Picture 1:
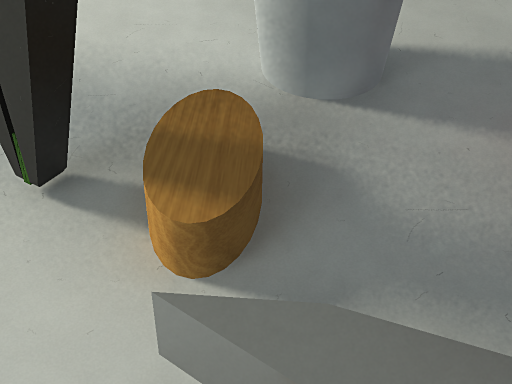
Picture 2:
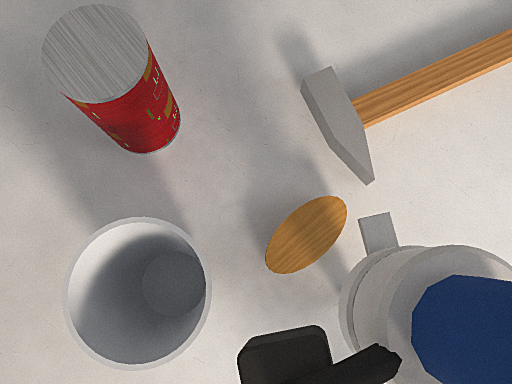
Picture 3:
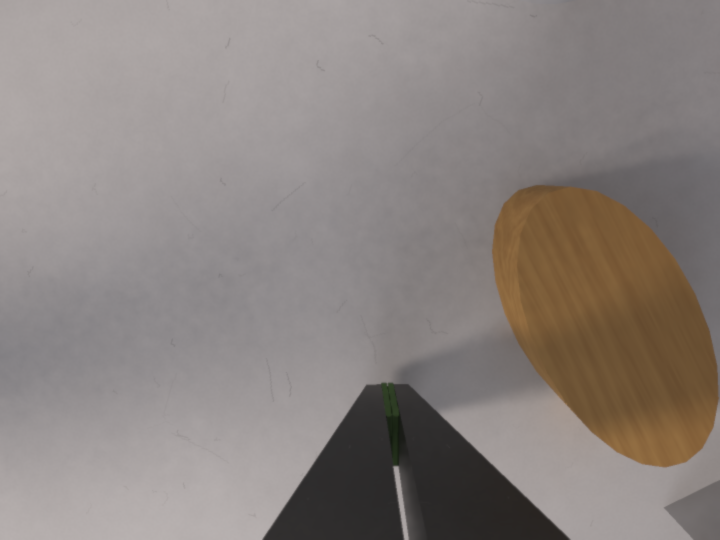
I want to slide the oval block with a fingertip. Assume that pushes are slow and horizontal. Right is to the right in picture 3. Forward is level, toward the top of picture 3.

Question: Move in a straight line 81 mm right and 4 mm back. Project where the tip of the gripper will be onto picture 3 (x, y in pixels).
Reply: (650, 417)

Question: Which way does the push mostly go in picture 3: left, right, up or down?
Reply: right

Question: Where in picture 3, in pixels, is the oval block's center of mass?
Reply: (598, 321)

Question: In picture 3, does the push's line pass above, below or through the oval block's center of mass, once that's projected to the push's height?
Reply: Below it

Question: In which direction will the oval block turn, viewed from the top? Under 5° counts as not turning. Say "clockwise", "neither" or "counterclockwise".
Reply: counterclockwise

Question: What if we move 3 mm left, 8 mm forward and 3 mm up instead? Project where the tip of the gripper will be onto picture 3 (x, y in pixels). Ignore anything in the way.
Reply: (377, 383)

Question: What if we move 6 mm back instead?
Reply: (387, 422)

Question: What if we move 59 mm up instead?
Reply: (405, 530)

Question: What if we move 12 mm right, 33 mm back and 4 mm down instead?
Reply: (423, 494)

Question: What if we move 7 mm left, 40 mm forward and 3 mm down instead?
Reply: (364, 273)
